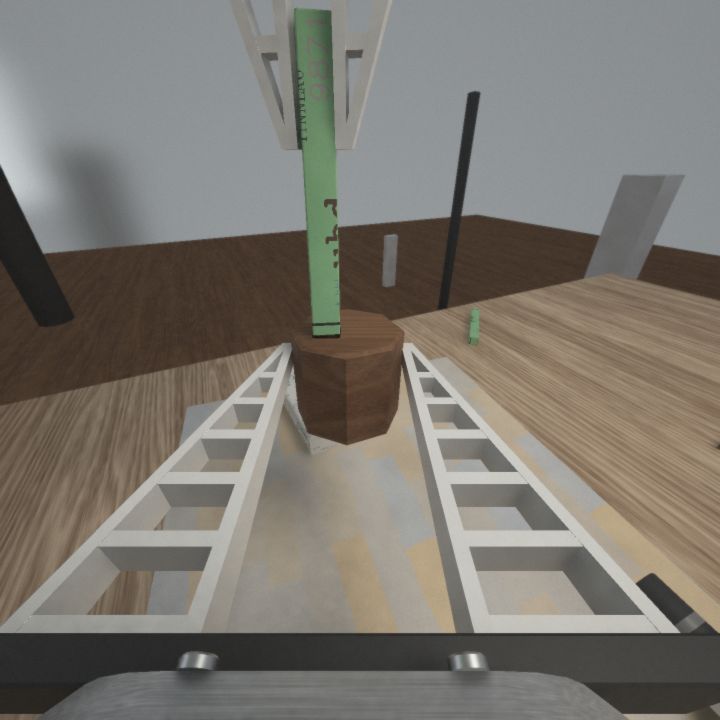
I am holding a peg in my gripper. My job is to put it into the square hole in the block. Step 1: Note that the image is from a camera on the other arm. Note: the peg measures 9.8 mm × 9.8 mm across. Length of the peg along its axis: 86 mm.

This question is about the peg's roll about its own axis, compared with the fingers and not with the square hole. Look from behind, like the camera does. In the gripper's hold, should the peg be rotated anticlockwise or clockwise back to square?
It should be rotated clockwise by 14 degrees.
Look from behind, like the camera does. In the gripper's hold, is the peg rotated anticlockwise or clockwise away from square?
It's rotated anticlockwise by 14 degrees.
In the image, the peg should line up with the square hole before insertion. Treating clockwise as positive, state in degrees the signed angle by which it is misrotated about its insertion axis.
-8°
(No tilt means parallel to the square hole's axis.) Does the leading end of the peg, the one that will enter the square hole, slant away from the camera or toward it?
toward
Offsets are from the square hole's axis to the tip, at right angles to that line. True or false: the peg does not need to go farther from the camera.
False
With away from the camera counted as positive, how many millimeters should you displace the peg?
1.5 mm
